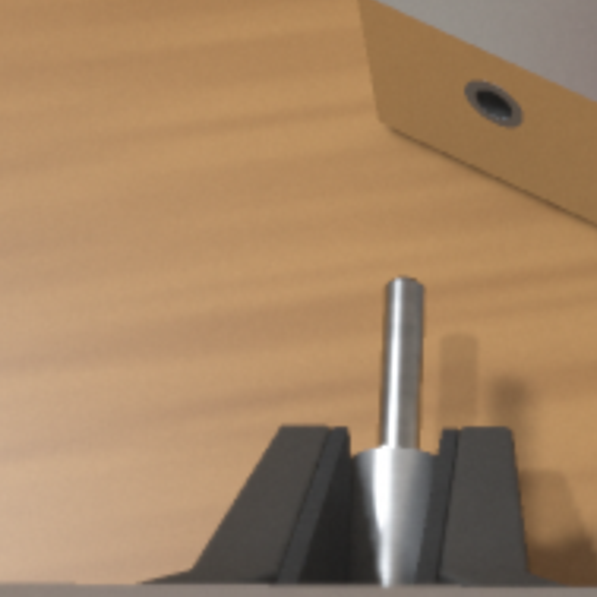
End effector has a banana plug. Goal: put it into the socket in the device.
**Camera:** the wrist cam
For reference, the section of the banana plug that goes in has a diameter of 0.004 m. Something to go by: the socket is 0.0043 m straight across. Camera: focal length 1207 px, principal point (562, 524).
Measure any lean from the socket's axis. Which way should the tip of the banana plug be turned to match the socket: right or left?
Right
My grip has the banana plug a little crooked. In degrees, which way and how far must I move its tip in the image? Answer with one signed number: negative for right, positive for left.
-25°
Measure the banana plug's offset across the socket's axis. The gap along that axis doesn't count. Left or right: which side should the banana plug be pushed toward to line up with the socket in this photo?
left
